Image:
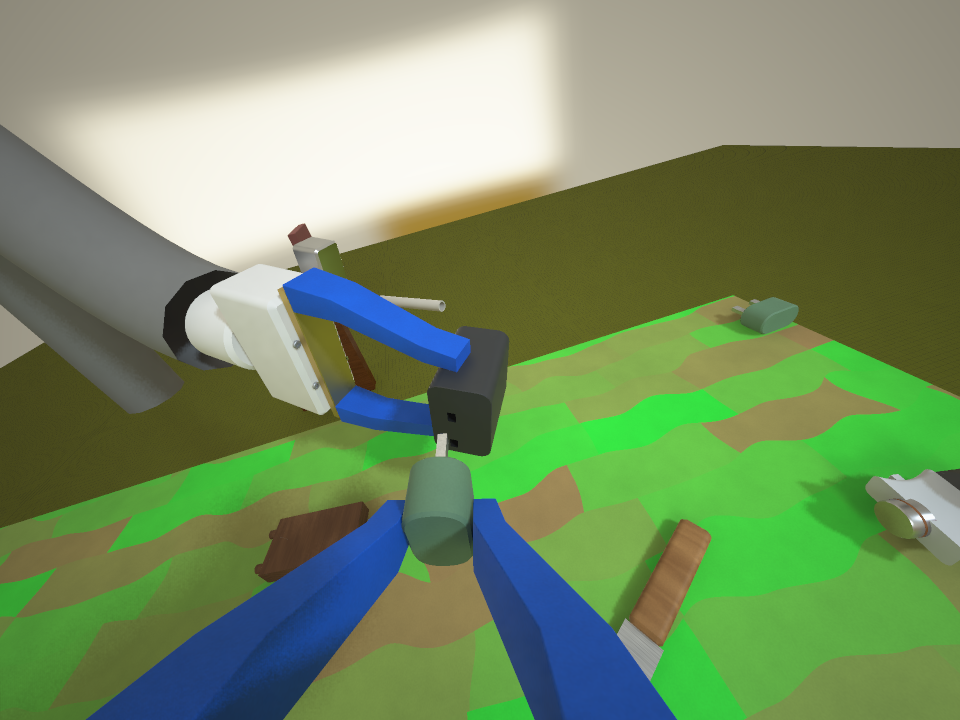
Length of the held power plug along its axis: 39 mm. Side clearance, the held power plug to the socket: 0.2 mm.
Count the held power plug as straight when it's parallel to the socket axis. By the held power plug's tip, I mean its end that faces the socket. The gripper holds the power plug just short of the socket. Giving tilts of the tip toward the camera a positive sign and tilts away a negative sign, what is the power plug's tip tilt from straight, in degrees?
-6°
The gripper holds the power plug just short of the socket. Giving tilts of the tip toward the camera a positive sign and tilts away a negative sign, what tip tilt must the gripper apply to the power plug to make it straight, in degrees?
+6°
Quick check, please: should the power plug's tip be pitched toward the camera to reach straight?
Yes
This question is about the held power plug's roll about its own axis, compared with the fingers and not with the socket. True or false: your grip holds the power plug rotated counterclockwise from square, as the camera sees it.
True
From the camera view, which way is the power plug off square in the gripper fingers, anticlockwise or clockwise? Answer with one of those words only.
anticlockwise
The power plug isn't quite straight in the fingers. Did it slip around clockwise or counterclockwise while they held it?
It slipped around counterclockwise, 4 degrees.
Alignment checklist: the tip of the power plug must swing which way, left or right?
right
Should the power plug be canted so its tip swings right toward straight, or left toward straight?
Right
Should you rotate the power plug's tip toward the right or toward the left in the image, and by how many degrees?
Toward the right, 13°
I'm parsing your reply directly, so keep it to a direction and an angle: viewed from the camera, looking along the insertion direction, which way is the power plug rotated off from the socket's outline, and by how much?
counterclockwise 4°
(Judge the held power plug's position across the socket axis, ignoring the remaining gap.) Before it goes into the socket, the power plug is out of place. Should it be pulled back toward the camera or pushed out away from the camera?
Pushed out
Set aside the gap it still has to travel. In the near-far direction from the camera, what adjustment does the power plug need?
Move it farther from the camera.
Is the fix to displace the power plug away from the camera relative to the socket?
Yes
